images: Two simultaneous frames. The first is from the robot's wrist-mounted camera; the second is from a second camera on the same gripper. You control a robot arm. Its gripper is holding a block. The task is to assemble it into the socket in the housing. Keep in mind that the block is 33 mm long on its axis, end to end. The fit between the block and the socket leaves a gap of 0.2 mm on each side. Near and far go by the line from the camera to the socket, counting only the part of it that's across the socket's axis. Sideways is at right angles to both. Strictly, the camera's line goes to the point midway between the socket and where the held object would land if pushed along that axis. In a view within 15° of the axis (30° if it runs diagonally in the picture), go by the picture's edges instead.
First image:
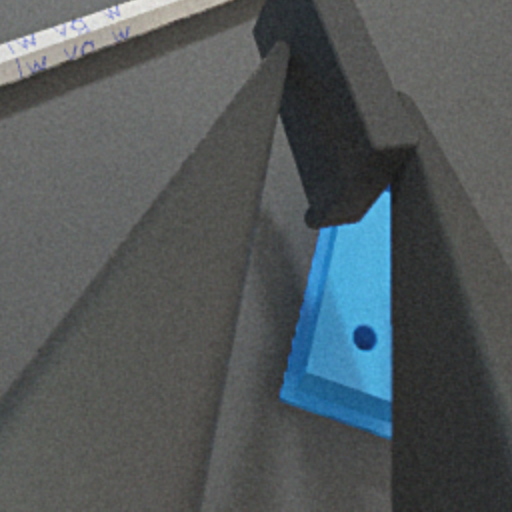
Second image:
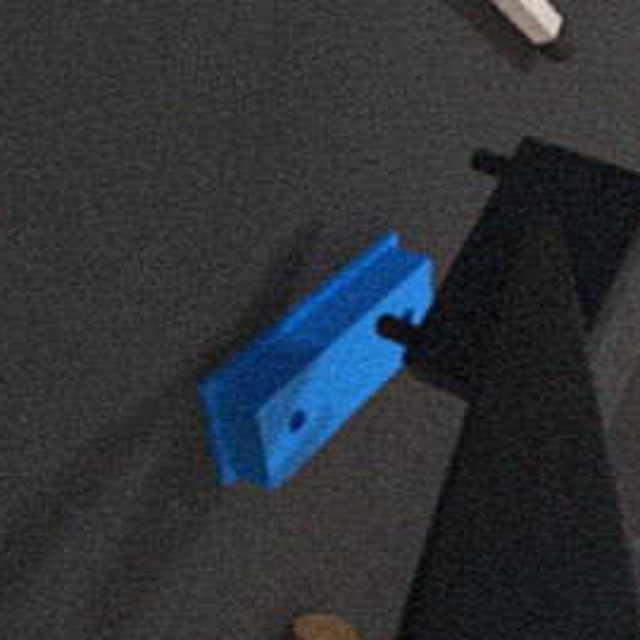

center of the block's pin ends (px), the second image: (428, 237)
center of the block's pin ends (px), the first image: (287, 142)
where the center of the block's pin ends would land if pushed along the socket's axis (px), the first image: (277, 168)
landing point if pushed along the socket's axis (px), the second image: (383, 223)
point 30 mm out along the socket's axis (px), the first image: (436, 167)
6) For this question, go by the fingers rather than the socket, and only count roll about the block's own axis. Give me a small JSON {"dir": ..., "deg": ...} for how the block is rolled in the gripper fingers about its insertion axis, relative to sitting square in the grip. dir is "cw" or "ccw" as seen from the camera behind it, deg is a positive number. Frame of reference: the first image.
{"dir": "ccw", "deg": 32}
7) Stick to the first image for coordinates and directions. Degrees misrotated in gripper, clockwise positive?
-32°
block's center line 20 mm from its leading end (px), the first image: (323, 80)
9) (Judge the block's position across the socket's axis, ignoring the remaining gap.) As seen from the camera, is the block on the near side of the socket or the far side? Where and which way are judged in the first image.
far
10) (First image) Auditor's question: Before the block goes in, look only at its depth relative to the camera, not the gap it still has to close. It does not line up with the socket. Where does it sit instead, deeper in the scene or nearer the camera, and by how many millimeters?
Deeper in the scene, 5.8 mm
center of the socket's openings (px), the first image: (379, 253)
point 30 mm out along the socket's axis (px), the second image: (510, 425)
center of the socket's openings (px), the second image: (355, 368)
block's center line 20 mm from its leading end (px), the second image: (537, 279)
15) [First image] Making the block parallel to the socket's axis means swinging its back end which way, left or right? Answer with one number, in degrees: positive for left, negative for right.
5
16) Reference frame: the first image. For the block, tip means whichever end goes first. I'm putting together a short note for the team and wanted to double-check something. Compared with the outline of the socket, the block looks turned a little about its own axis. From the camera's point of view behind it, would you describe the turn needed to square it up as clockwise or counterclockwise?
Clockwise
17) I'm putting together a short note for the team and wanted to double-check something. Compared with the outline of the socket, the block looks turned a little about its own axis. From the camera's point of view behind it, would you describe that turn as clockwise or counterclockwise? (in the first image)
Counterclockwise
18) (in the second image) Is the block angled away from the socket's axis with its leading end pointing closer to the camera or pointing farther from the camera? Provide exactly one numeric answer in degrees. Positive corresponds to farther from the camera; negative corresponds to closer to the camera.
-4
